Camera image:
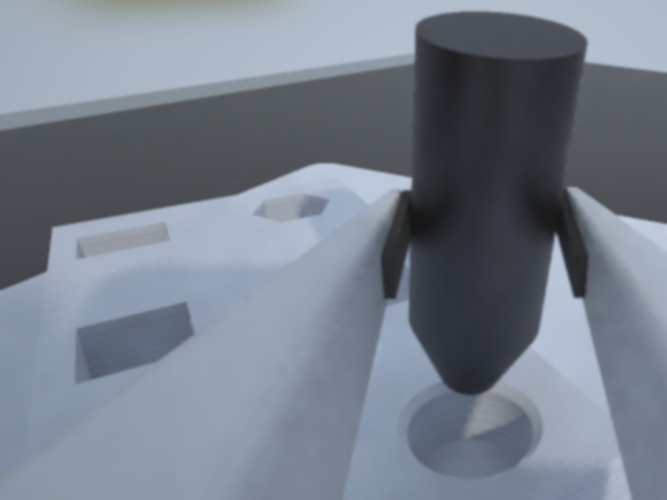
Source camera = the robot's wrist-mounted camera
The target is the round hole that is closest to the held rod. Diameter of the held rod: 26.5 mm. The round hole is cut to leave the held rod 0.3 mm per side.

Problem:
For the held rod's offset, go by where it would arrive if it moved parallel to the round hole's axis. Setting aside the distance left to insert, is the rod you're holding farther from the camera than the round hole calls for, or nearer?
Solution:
Farther
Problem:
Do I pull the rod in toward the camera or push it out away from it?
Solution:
Pull it in toward the camera, 4.5 mm.
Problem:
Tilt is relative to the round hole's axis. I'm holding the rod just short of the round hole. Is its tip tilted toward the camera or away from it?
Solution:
Away from the camera.
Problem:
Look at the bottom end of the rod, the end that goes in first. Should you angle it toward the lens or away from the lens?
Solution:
toward
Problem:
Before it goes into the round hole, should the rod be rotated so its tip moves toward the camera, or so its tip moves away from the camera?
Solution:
It should be rotated so its tip moves toward the camera.
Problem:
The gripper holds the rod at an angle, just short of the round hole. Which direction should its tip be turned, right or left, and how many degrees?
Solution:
Right, 4 degrees
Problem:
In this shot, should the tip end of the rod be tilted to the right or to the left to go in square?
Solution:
It should be tilted to the right.
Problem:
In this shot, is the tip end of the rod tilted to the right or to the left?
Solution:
It's tilted to the left.
